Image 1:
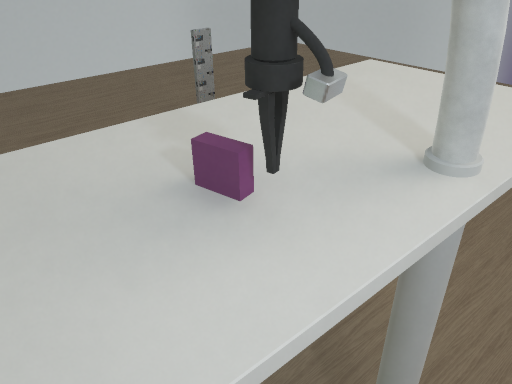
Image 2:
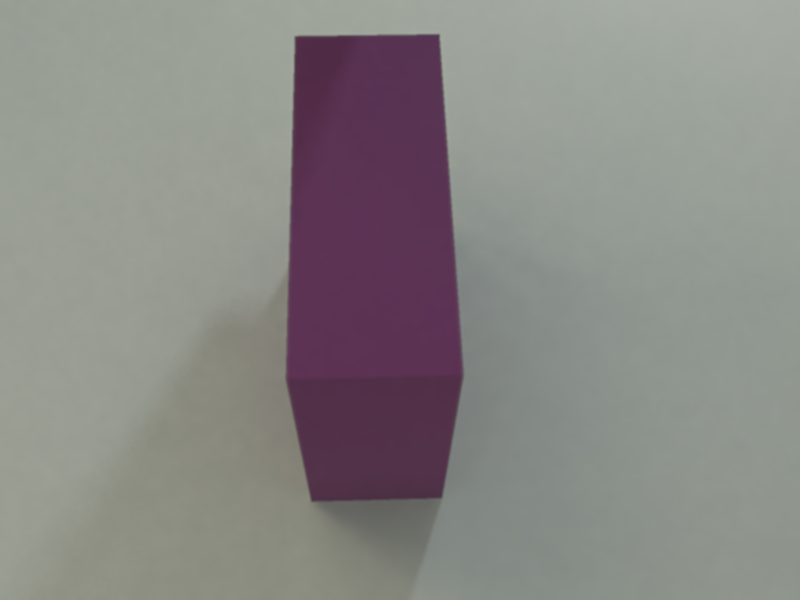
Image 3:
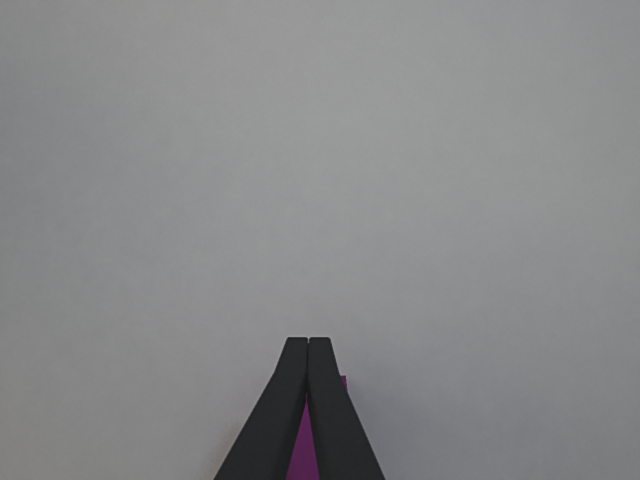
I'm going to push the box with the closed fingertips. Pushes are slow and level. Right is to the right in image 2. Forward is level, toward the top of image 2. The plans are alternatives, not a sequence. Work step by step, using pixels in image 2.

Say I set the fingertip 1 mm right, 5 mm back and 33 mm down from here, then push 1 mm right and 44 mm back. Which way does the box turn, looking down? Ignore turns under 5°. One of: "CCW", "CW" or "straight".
Center of mass: (372, 279)
Path: (367, 66) to (370, 185)
The line of the push goes through the center of mass.
That leaves almost no lever to turn it.
Answer: straight

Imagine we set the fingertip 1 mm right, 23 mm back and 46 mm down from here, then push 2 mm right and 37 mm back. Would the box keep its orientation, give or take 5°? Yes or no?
Center of mass: (372, 279)
Path: (368, 141) to (372, 243)
Looking along the push, its line passes 1 mm left of the center of mass.
That leaves almost no lever to turn it.
Answer: Yes
